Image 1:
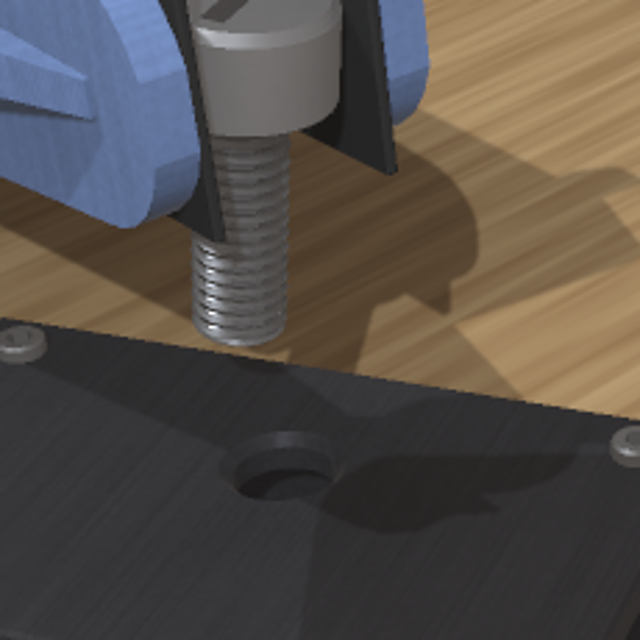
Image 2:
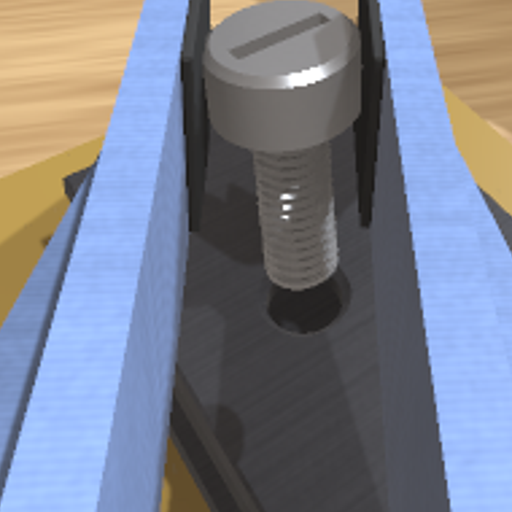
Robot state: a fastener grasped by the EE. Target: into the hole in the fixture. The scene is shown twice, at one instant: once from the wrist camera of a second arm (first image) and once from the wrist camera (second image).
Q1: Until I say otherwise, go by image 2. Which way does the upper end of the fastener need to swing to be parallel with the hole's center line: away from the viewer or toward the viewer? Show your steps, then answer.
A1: Tip at (301, 262)
20 mm back along its center line: (287, 107)
If it were straight, that would be at (300, 119)
The difference has a component of 14.2 px away from the viewer
At about 7.04 px/mm, that's 14.2 / 7.04 = 2.0 mm
Its upper end leans asin(2.0 / 20) = 6° that way, so its tip points toward the viewer
Answer: toward

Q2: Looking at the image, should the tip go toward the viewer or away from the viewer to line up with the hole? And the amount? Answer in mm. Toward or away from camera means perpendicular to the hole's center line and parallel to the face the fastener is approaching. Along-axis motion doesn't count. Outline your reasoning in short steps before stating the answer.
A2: Image 2: tip at (301, 262), hole at (304, 294)
Image 1: tip at (239, 323), hole at (282, 465)
Let g be the gap along the axis, d the offset away from image 2's camera, and s the offset to the right in image 2
s ≈ -0.3 mm
In image 2 it looks 3.1 mm out along the axis: 0.62 g + 0.78 d = 3.1
In image 1 it looks 12.0 mm out along the axis: 0.85 g - 0.46 d - 0.27 s = 12.0
Solving: g = 11.3 mm, d = -5.0 mm
Answer: 5.0 mm away

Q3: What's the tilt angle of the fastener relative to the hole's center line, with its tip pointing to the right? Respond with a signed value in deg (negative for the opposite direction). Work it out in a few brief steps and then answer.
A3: Tip at (301, 262)
20 mm back along its center line: (287, 107)
If it were straight, that would be at (300, 119)
The difference has a component of 13.7 px to the left
At about 10.28 px/mm, that's 13.7 / 10.28 = 1.3 mm
Its upper end leans asin(1.3 / 20) = 4° that way, so its tip points to the right
Answer: 4

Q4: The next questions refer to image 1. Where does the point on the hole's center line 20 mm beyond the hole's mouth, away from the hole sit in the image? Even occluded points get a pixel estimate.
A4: (258, 250)

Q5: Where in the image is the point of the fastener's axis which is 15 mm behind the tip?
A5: (240, 158)

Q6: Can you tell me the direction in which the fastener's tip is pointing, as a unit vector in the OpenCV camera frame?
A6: [-0.07, 0.74, 0.67]

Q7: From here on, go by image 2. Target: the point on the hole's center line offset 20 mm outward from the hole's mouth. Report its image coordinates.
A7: (304, 167)

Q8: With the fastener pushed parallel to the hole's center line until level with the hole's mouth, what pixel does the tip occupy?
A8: (302, 332)

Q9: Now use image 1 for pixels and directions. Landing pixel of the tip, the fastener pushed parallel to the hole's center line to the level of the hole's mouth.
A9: (253, 439)
